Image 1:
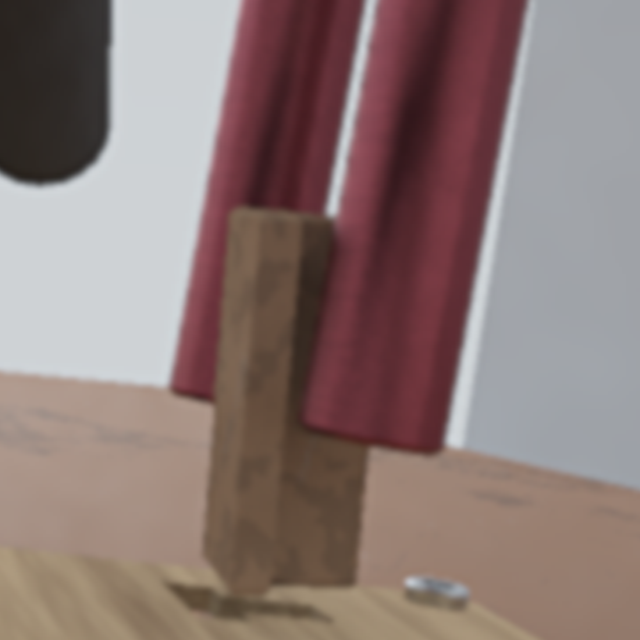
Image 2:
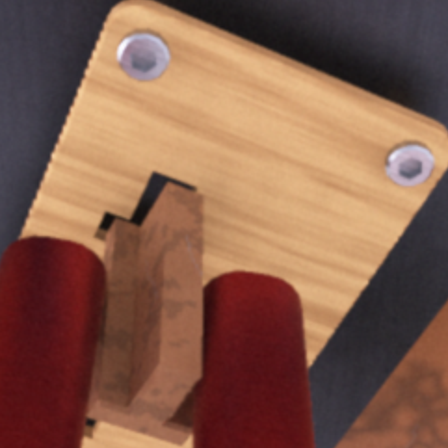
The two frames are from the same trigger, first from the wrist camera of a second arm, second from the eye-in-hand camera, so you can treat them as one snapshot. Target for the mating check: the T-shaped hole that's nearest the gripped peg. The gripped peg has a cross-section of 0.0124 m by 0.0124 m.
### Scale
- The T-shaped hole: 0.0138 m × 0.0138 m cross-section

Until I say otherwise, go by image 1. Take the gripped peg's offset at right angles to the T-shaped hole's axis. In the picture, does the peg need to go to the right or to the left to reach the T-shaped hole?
It needs to go to the left.

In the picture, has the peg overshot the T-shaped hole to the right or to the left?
It has overshot to the right.

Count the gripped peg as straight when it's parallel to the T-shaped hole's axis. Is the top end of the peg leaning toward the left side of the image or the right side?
Left side

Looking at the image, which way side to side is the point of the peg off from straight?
Right

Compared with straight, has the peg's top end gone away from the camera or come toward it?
Toward

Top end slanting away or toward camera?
toward
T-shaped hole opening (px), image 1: [251, 606]
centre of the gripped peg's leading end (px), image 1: [281, 580]
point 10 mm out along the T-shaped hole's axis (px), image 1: [268, 496]
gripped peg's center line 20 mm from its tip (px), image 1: [301, 360]
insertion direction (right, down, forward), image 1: [-0.15, 0.99, 0.05]
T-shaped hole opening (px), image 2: [156, 217]
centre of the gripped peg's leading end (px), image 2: [166, 218]
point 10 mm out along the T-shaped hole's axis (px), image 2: [153, 261]
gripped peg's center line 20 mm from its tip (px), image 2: [160, 324]
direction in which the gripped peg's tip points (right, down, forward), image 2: [-0.01, -0.73, 0.68]
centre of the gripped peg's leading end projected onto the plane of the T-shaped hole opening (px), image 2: [166, 206]
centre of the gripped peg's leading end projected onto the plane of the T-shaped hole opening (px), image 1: [276, 609]
